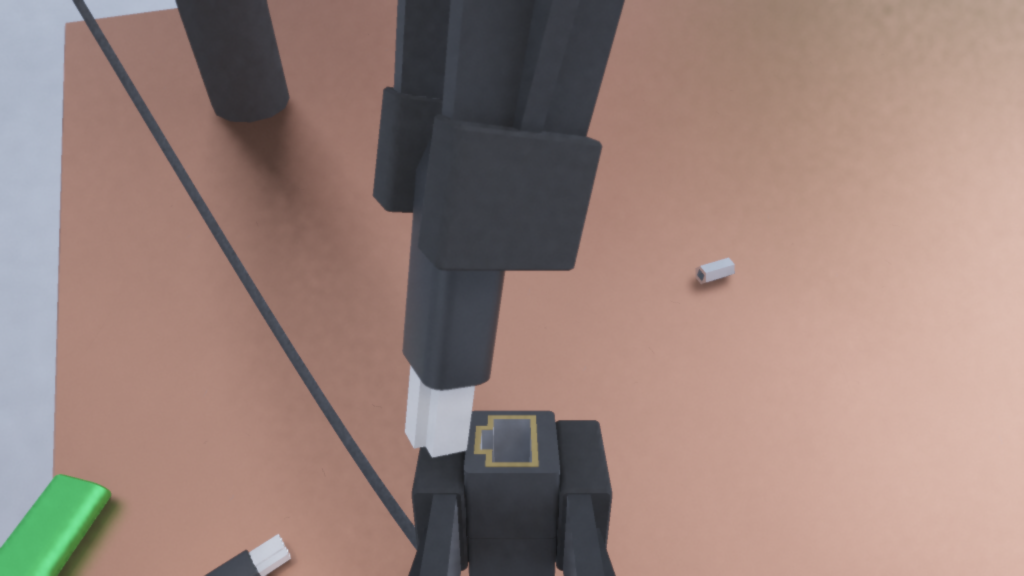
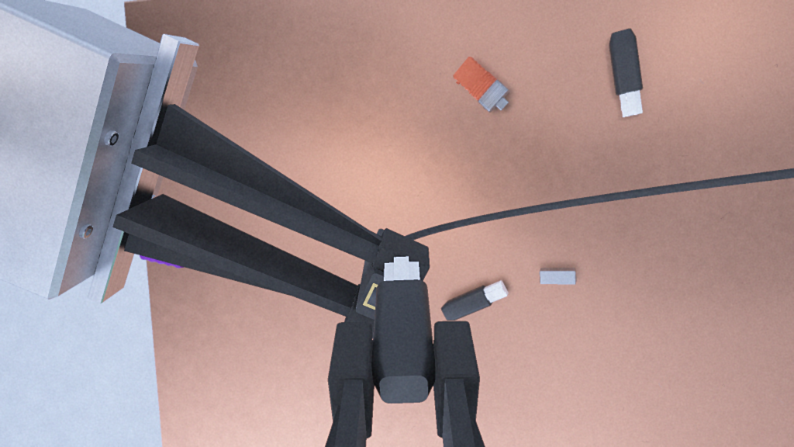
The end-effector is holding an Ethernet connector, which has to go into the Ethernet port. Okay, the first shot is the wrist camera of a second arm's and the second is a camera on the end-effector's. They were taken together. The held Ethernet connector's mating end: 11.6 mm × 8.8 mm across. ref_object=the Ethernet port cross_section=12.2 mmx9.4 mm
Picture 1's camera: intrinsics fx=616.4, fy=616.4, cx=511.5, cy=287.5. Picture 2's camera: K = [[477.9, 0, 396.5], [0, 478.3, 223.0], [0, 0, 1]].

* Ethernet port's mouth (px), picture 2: (386, 301)
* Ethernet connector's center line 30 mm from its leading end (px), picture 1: (453, 288)
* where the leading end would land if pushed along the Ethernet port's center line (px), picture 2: (401, 268)
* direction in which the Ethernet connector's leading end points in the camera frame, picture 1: [-0.14, 0.91, 0.38]
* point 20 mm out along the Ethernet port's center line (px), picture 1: (511, 348)
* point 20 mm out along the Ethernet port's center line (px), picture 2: (384, 330)
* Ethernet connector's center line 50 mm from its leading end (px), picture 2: (403, 376)
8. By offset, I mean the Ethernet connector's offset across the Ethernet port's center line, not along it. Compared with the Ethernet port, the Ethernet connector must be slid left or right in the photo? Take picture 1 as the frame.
Right
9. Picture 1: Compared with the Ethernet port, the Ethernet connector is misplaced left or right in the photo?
Left
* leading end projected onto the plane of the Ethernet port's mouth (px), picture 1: (437, 440)
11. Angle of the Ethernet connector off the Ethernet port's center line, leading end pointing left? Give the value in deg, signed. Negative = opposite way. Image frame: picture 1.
8
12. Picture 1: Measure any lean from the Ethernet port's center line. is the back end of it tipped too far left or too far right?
right
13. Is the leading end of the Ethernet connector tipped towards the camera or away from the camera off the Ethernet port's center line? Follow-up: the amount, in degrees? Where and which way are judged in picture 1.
towards, 3 degrees
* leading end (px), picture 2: (401, 270)
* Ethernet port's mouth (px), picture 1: (511, 439)
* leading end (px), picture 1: (437, 435)
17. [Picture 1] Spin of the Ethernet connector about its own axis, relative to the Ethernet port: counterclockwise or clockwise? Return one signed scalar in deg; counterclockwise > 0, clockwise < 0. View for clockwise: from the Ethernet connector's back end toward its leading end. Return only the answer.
27
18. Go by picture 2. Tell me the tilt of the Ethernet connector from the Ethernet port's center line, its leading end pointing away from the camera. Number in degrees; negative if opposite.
-9
